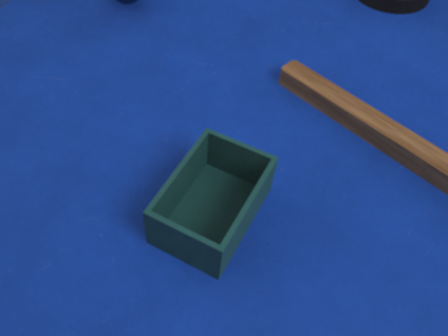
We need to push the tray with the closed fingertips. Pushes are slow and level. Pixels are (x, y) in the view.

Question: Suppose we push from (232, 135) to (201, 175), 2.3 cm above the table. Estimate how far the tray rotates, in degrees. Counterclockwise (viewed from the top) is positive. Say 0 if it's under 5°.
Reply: 24
